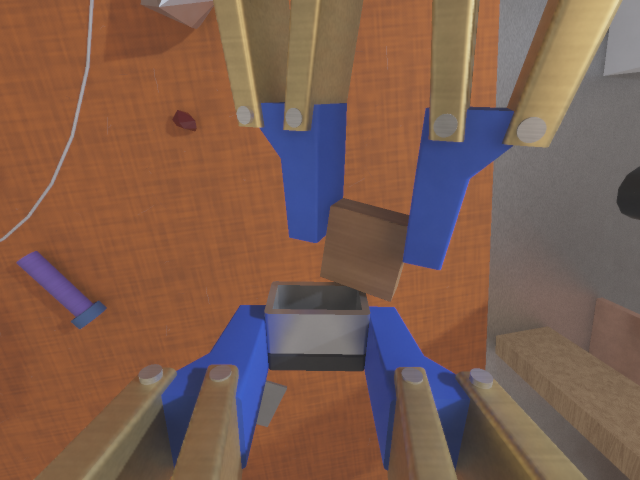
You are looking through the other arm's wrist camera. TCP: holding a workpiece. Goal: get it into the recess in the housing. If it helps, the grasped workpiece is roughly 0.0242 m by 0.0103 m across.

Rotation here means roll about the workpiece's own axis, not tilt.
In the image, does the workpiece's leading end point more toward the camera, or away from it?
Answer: away
